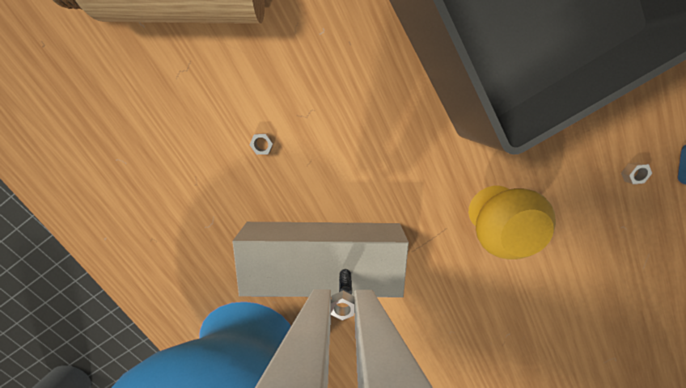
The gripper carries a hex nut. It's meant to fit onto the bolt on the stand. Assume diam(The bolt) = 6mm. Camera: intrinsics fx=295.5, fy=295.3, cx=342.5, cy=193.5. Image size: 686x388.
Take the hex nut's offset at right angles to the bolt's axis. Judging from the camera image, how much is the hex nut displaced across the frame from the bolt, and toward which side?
1.2 mm toward the left
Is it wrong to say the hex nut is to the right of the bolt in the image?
Yes
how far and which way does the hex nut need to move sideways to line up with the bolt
1.2 mm right
